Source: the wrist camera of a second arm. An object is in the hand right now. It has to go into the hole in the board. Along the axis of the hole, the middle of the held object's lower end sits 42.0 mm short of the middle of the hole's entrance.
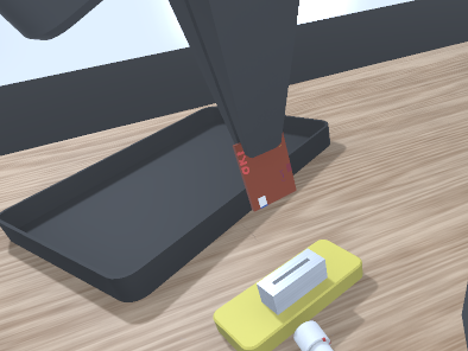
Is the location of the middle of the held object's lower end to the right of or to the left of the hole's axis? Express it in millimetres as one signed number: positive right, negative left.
-0.7

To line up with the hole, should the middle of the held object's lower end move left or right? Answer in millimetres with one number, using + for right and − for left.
0.7

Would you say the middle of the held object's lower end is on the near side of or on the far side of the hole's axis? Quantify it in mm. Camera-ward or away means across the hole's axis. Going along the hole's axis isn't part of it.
Far side, 3.8 mm

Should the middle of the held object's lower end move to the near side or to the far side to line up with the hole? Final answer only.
Near side

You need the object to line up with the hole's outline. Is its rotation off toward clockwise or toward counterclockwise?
It's off toward clockwise.

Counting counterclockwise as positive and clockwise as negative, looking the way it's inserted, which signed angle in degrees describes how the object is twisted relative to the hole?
-4°

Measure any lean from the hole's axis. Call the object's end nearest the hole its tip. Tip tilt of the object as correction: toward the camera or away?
As correction, the tip should be tilted 5° away from the camera.

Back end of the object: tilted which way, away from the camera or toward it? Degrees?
Away from the camera, 5°

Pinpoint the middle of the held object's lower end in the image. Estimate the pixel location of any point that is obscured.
(275, 200)

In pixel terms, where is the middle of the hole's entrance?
(291, 270)

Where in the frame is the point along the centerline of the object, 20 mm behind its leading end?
(264, 161)

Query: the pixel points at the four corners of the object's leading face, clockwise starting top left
(252, 210), (294, 189), (296, 190), (254, 212)

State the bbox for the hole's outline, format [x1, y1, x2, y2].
[271, 257, 310, 284]

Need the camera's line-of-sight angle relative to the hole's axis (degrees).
48°

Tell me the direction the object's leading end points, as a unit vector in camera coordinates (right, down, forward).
[0.18, 0.84, 0.52]

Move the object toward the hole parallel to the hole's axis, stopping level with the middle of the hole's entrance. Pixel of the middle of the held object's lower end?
(289, 266)

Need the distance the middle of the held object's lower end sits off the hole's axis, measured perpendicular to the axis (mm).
3.9 mm
